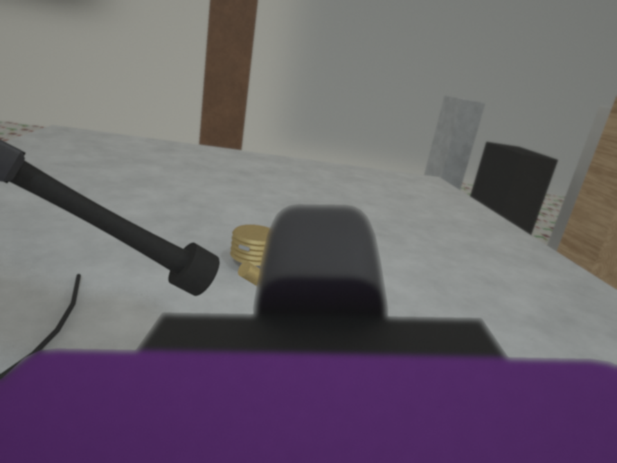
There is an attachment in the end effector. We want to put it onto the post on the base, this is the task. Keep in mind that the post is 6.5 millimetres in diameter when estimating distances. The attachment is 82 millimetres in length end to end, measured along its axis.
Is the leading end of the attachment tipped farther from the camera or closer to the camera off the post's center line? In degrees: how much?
closer, 9 degrees
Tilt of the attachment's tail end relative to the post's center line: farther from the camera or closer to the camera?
farther
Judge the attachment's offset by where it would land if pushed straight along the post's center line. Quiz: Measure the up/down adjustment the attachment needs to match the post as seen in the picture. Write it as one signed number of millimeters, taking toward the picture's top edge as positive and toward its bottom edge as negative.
+9.4 mm
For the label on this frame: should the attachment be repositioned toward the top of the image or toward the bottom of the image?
Top
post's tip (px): (244, 268)
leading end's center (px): (205, 275)
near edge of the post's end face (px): (248, 271)
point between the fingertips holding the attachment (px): (13, 166)
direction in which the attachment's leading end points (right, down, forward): [0.70, 0.50, 0.51]
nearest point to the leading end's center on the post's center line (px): (218, 252)
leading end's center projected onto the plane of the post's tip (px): (233, 291)
